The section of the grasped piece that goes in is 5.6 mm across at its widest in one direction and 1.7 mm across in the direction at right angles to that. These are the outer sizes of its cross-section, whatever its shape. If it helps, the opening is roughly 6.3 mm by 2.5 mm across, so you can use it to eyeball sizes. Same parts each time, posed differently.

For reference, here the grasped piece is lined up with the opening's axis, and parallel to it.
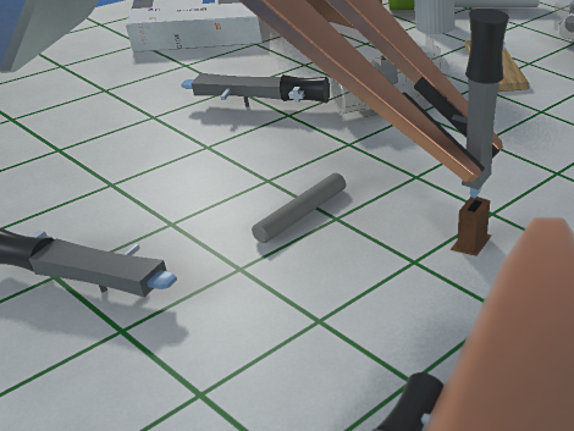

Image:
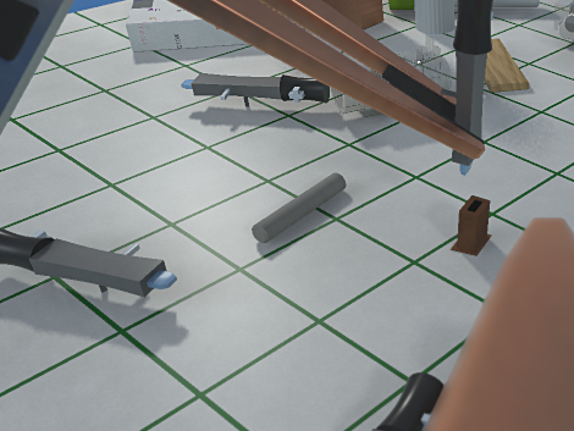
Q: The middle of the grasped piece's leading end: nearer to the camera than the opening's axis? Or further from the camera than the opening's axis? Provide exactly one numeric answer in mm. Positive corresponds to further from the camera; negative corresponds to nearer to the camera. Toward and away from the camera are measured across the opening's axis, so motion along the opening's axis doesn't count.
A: -0.6

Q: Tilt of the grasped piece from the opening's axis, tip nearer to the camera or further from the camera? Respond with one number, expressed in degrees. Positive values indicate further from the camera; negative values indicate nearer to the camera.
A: 0

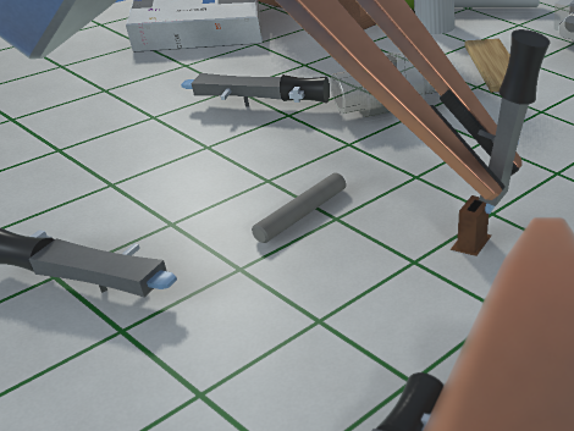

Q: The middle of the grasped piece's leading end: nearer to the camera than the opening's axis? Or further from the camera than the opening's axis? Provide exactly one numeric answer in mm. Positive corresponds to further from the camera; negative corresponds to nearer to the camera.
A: -2.2

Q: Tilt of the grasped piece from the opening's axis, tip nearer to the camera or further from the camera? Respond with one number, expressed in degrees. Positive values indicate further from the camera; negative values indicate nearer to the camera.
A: -1

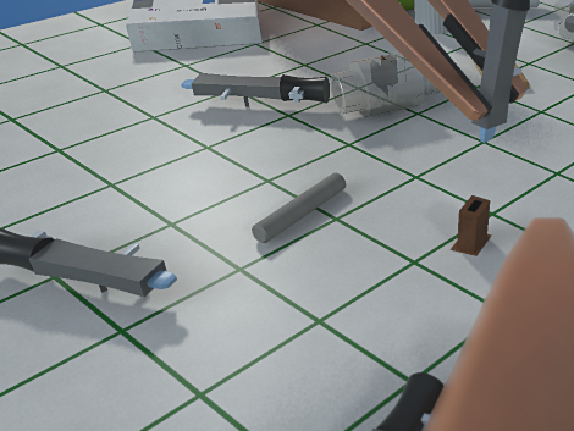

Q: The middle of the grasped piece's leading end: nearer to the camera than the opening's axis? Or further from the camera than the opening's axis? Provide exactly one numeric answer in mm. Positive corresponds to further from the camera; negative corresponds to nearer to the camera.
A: +0.5

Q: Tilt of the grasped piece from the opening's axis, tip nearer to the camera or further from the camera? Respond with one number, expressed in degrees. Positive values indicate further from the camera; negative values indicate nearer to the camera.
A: -8

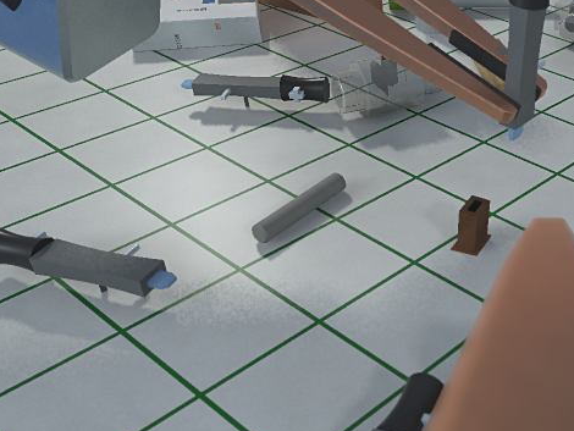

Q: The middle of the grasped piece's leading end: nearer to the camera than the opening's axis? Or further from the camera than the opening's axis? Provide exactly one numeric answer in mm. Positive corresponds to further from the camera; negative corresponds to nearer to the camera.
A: -3.7

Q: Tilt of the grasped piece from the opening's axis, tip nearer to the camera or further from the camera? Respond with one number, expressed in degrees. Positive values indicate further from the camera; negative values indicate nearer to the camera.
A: 0

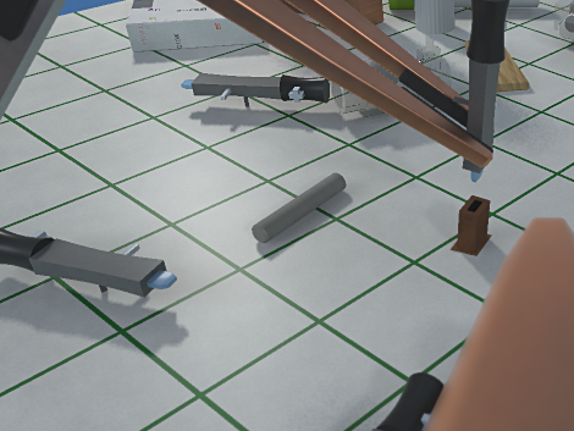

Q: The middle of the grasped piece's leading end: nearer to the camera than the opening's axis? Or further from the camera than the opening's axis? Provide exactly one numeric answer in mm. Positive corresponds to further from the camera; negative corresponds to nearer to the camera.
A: 0.0

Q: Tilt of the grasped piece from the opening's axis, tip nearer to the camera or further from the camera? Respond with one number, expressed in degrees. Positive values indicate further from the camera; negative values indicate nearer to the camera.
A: 0

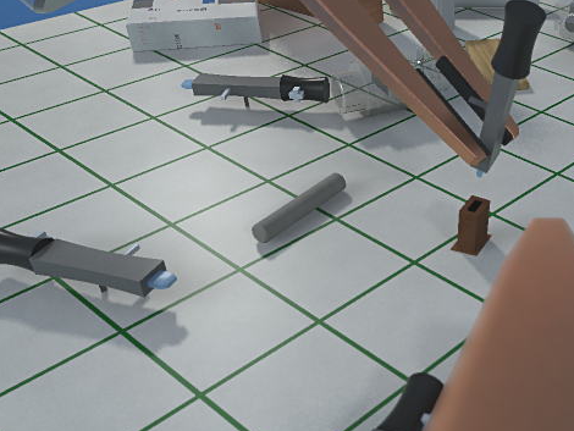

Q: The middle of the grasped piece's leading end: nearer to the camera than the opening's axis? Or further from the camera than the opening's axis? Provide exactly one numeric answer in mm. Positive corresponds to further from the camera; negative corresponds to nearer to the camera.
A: -0.1

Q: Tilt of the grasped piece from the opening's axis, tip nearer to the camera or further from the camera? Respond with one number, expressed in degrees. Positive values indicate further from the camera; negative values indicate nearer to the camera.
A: +11

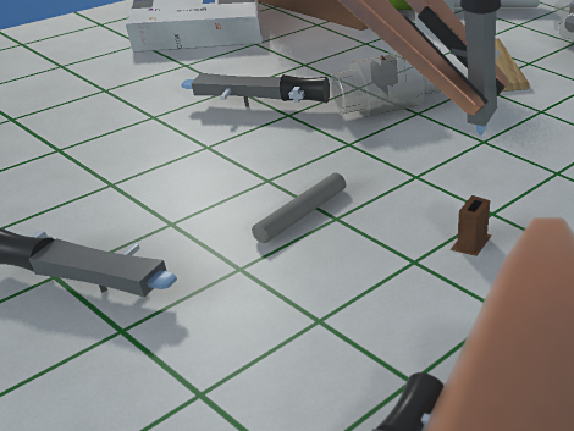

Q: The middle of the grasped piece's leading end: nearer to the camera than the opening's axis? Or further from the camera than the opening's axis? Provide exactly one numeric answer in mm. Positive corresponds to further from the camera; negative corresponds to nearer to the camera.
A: +1.9

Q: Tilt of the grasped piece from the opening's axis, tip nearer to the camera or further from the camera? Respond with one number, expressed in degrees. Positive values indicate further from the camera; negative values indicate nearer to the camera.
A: +6
